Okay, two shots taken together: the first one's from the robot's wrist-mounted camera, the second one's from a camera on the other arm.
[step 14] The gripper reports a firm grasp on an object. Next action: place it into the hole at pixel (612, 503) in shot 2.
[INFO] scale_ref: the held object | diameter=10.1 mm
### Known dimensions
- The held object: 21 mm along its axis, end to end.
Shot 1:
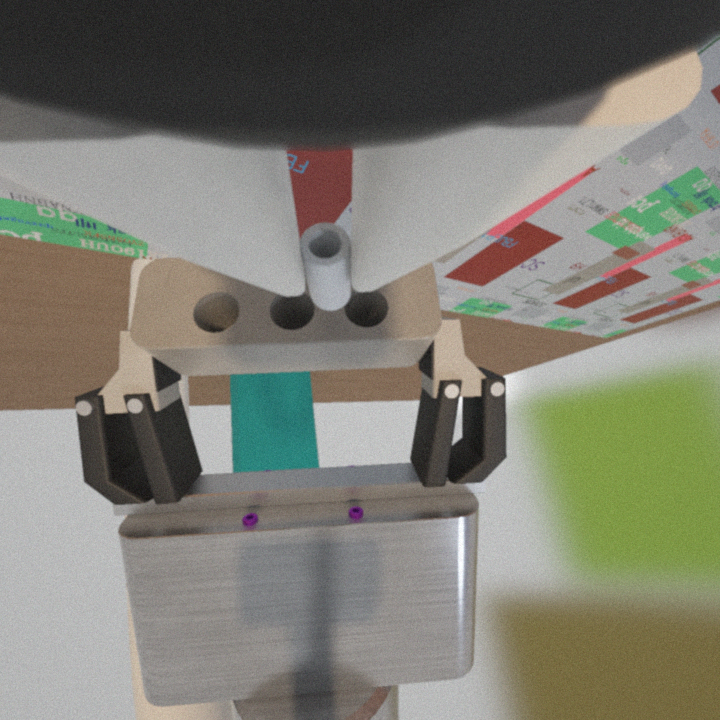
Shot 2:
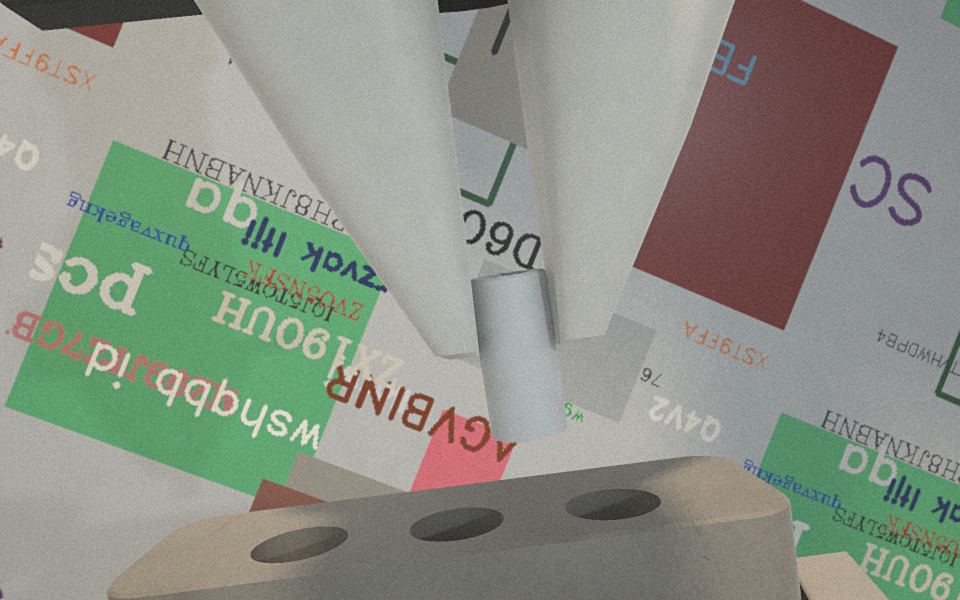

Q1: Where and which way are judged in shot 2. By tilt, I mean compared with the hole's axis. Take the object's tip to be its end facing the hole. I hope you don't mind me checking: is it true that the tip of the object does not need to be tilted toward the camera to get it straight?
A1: No
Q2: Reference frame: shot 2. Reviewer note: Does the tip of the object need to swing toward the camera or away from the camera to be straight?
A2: The tip needs to swing 3.8° toward the camera.
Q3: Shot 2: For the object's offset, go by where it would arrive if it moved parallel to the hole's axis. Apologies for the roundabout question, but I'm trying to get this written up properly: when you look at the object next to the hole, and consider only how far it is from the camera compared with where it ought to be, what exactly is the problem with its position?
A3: It's too close to the camera
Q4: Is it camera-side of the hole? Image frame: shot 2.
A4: Yes.
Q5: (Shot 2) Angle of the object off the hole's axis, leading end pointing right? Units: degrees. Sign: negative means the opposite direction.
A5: 1.2
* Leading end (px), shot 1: (330, 292)
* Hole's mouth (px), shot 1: (366, 307)
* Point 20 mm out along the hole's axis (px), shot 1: (372, 266)
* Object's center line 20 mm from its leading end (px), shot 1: (325, 246)
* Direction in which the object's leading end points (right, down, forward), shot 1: [-0.02, 0.27, 0.96]
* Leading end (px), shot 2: (529, 430)
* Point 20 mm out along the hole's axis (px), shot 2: (594, 355)
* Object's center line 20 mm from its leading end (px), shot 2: (507, 280)
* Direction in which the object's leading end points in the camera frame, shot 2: [0.15, 0.99, 0.08]
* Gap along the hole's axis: 11 mm
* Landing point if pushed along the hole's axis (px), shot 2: (540, 516)
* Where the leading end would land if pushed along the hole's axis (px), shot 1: (331, 312)
